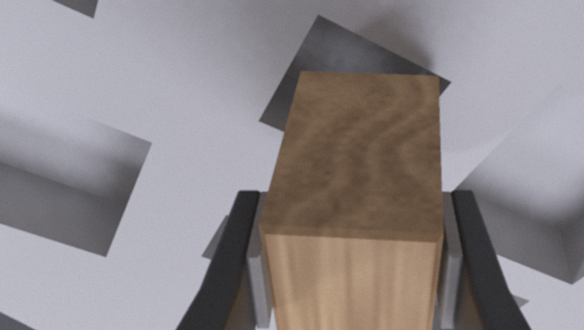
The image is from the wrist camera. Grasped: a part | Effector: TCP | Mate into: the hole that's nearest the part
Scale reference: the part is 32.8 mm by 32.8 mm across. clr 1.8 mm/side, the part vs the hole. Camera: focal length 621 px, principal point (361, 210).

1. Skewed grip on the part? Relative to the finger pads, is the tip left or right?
right

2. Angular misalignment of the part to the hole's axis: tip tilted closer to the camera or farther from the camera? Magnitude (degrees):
5° farther

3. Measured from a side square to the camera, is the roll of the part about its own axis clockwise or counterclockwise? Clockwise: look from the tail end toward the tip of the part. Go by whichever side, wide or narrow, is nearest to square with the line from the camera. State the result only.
counterclockwise

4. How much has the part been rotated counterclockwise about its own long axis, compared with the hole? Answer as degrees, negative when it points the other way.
29

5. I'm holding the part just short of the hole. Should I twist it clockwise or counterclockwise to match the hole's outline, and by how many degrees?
Clockwise, 29 degrees.

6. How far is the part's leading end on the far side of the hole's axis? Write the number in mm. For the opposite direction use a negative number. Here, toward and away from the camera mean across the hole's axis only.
4.8

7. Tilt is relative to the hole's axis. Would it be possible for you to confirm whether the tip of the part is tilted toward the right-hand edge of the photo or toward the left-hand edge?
It is tilted toward the right-hand edge.
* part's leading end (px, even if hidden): (369, 126)
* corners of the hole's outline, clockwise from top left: (318, 14), (452, 82), (377, 172), (258, 121)
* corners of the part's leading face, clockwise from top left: (306, 72), (433, 77), (424, 174), (314, 169)
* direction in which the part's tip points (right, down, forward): [0.07, -0.69, 0.72]
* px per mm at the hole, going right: 3.9
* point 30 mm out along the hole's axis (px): (344, 187)
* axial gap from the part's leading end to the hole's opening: 3.4 mm
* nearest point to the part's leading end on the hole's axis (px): (350, 111)
